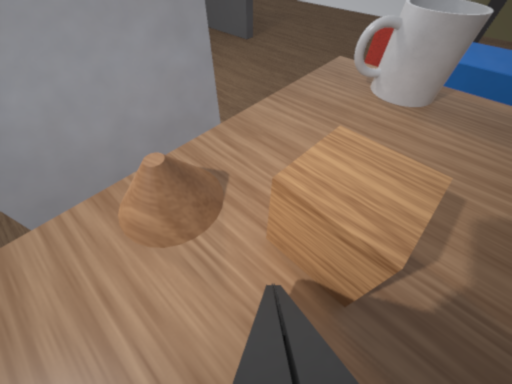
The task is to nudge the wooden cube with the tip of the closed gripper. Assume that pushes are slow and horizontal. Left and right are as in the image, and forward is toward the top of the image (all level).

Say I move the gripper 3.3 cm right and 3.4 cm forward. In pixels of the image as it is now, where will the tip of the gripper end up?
[324, 239]

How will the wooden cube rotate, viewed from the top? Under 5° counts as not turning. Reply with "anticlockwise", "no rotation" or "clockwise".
no rotation
